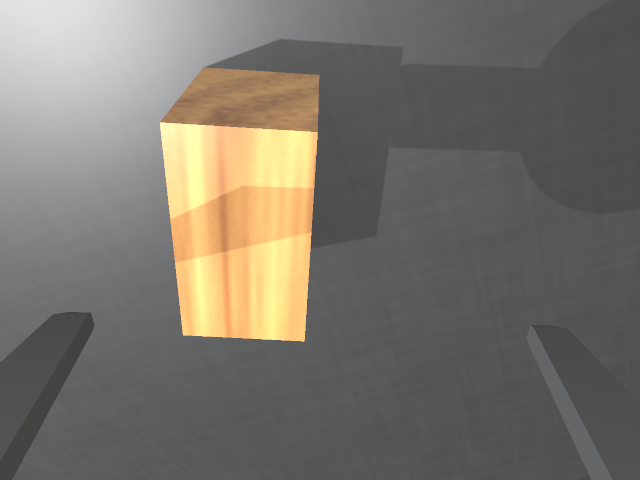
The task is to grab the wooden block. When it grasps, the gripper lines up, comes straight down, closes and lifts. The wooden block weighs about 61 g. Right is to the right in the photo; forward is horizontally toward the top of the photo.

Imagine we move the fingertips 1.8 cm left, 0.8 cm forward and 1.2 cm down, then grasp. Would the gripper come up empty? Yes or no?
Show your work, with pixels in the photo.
Open fingertips: (27, 261) and (443, 273)
Their height above the table: 5.6 cm
Way in: clear.
Between the pads: nothing. They close 0.8 cm short of it.
Answer: Yes

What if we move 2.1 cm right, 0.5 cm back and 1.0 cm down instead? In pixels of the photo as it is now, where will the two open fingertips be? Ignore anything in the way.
(196, 309) and (595, 320)

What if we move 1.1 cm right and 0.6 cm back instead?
(146, 339) and (570, 351)
